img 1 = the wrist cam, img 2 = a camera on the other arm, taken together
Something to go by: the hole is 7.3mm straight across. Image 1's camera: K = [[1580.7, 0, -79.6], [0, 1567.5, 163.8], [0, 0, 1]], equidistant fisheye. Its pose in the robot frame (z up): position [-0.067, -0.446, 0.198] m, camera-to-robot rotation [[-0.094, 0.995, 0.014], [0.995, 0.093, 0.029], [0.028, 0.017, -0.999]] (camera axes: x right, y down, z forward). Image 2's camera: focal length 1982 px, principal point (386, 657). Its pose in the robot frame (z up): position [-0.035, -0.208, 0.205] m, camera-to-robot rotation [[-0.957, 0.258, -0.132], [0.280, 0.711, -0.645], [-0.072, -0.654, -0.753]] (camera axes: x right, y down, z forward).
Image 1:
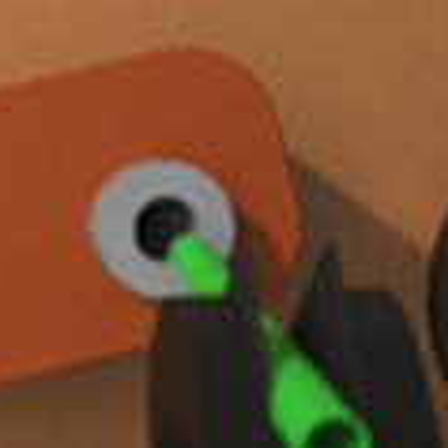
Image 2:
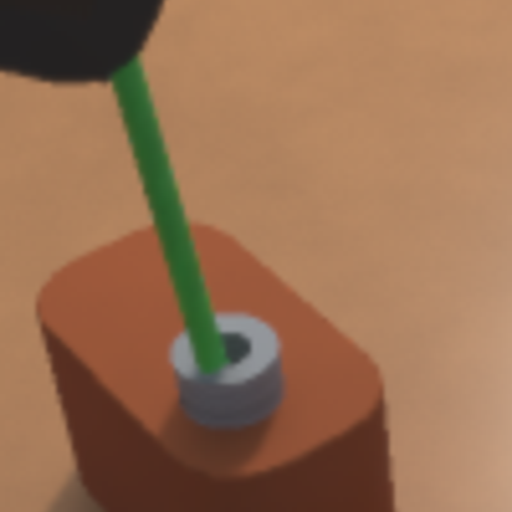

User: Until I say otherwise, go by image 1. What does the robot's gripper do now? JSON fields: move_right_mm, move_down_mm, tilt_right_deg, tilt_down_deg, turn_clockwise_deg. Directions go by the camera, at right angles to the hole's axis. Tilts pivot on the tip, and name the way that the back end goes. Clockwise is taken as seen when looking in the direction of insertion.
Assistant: {"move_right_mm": -2.4, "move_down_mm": -2.6, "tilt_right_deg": 5, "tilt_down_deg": -4, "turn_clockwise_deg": 0}
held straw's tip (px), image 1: (189, 254)
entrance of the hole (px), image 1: (166, 230)
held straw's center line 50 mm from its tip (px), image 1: (262, 351)
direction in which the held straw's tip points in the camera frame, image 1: [0.06, -0.09, 0.99]
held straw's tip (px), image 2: (212, 363)
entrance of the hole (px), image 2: (224, 349)
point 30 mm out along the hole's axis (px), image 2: (192, 161)
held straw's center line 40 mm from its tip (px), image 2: (133, 97)
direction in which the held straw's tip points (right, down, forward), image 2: [0.17, 0.69, 0.71]
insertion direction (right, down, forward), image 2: [0.07, 0.65, 0.75]
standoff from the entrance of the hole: 0.4 mm
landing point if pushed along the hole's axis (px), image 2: (212, 365)
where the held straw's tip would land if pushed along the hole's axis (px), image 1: (188, 254)
